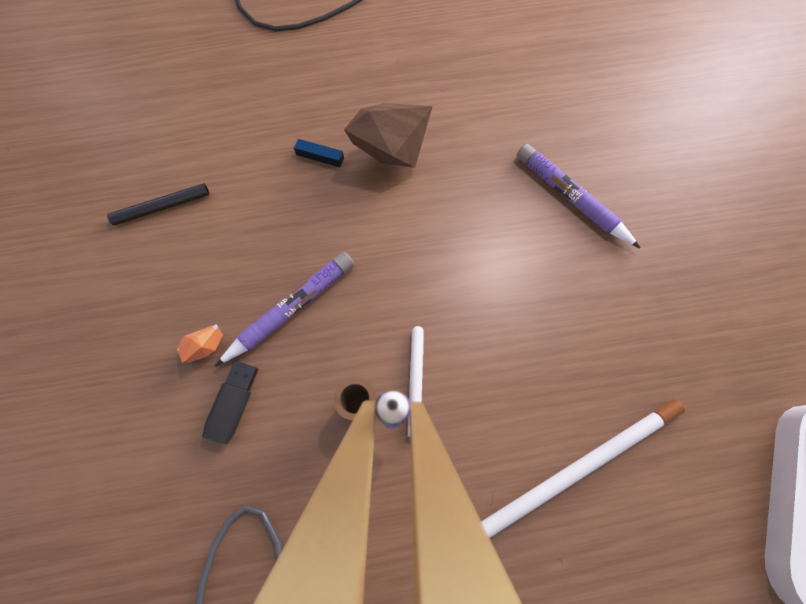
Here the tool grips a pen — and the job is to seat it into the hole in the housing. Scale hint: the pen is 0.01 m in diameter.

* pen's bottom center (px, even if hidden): [392, 416]
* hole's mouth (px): [354, 398]
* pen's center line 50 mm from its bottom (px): [392, 411]
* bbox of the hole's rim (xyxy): [340, 384, 369, 413]
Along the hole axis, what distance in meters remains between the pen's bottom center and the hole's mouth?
Hard to tell from nearly end-on: roughly 0.0000 to 0.0150 m. A look from the side would settle it.
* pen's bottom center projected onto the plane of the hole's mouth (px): [392, 417]
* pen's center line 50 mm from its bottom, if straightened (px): [389, 403]
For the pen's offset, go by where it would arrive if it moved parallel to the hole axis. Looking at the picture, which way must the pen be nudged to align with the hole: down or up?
Up
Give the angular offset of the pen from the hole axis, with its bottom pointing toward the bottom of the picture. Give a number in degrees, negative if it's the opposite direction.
-3
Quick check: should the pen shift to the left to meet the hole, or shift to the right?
It should shift to the left.
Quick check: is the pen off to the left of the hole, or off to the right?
It's off to the right.
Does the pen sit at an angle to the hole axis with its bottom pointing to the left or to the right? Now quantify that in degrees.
left, 1°
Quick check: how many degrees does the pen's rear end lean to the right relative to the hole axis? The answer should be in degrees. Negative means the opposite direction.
1
